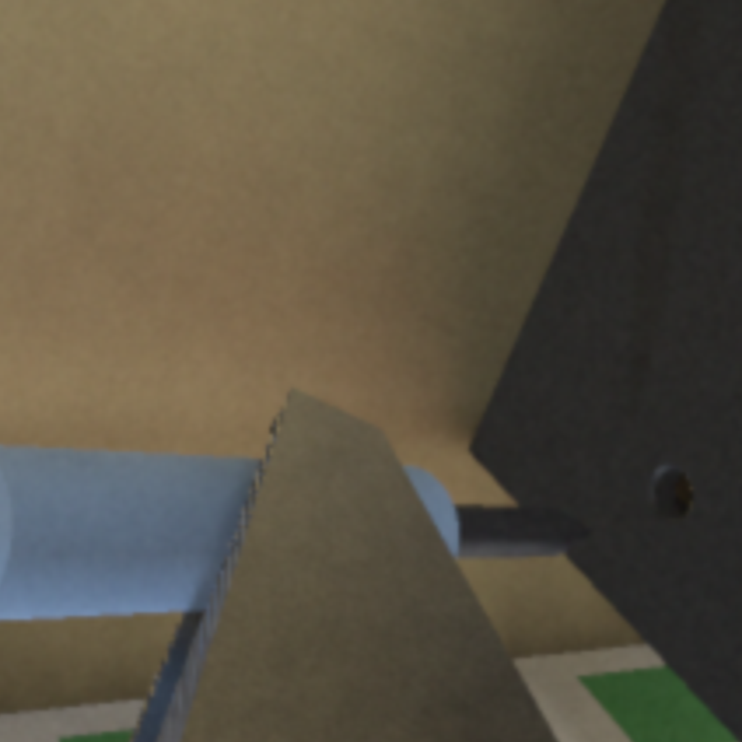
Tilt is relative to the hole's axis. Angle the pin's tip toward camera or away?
toward
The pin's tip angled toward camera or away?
away
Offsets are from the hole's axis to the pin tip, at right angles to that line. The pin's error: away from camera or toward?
Away from the camera.
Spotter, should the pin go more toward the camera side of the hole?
Yes
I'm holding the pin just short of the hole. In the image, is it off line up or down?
down
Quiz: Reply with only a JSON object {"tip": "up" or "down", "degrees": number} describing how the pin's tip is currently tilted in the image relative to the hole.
{"tip": "up", "degrees": 2}
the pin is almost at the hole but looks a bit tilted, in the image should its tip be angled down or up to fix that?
its tip should be angled down.
